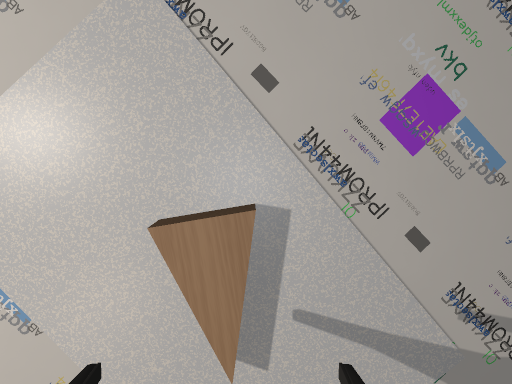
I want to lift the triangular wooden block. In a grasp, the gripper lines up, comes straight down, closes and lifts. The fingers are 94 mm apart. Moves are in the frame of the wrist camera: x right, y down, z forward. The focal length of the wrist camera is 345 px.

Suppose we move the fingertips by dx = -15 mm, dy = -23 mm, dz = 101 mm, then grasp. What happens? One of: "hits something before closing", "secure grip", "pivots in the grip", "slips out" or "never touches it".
secure grip

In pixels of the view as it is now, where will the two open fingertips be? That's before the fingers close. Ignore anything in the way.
[145, 261] and [282, 262]

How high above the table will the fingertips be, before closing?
2 mm

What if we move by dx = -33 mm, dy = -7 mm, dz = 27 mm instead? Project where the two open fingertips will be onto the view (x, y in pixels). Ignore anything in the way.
[56, 325] and [255, 326]

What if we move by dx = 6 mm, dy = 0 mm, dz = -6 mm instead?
[111, 378] and [359, 378]

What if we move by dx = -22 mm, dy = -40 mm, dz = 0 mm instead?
[44, 269] and [282, 270]

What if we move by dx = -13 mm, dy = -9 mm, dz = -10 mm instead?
[53, 359] and [309, 359]

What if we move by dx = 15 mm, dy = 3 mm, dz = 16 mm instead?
[152, 358] and [363, 358]
